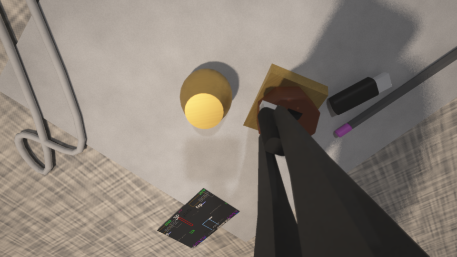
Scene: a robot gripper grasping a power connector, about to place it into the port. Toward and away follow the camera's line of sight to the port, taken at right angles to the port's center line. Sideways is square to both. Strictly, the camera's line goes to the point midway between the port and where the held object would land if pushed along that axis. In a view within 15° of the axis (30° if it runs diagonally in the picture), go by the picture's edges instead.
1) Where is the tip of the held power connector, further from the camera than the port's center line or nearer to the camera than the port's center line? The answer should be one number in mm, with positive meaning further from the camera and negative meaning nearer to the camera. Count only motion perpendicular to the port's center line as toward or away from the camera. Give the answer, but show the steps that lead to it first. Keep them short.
Tip at (267, 107), port at (292, 115)
Gap along the axis ≈ 0.2 mm
Pushed straight in, it lands at (267, 107)
Its miss has a component of 16.4 px nearer to the camera
Scale that way ≈ 1.1 px/mm
Offset = 16.4 / 1.1 = 14.9 mm
Answer: -14.9
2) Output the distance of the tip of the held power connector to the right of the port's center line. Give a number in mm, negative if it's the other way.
-15.5
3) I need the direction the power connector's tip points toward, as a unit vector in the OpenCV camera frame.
[0.01, -0.58, 0.82]
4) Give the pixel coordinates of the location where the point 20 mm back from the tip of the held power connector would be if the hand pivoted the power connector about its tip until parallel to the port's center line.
(271, 121)
